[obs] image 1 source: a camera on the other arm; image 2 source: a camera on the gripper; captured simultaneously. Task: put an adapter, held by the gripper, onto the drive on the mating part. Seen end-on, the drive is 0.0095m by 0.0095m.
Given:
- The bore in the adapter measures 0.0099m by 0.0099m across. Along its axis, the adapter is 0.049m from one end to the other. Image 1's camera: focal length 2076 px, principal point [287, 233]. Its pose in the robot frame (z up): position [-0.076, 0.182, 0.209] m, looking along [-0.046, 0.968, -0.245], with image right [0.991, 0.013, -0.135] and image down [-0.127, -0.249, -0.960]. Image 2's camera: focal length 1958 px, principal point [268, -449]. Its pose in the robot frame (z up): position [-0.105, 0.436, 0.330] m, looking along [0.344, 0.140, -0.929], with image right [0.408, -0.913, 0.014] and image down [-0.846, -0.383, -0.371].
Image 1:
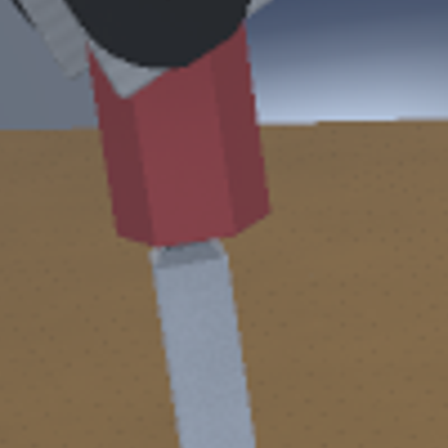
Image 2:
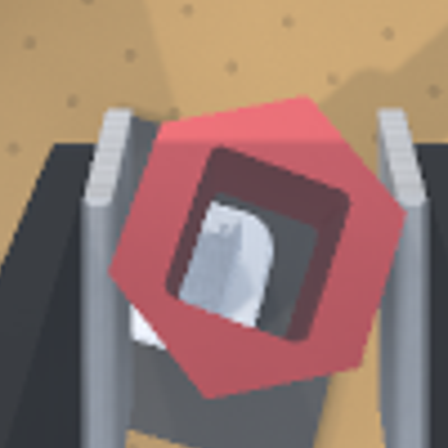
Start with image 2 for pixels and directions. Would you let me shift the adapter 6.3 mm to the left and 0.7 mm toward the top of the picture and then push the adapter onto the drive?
No. Roll the adapter 4.0° anticlockwise, as seen from its rear end. Then make that move, and slide it straight on.
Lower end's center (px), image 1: [194, 226]
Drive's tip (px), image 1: [186, 241]
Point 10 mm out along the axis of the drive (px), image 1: [174, 167]
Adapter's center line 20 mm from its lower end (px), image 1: [170, 72]
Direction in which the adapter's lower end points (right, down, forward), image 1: [0.13, 0.96, 0.25]
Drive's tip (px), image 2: [178, 257]
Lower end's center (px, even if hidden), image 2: [248, 265]
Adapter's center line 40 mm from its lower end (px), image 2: [256, 248]
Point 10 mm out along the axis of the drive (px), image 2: [174, 253]
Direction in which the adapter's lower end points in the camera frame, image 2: [-0.02, 0.37, 0.93]
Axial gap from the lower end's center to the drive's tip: 3.4 mm
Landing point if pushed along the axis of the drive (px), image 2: [248, 266]
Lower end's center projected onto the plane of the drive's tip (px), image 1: [198, 251]
